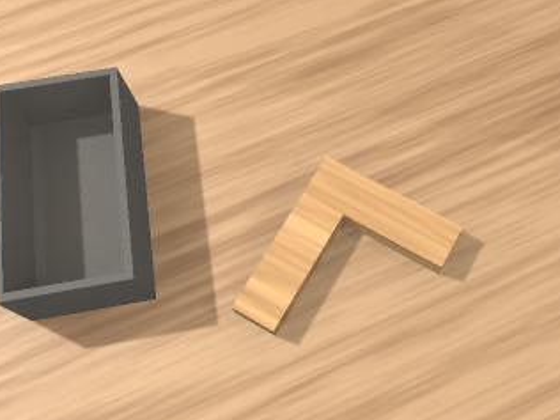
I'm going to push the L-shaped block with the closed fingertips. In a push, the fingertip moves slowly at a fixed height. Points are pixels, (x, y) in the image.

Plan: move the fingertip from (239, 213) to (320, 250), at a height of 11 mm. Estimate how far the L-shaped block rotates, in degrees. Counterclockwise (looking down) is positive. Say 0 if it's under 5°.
9
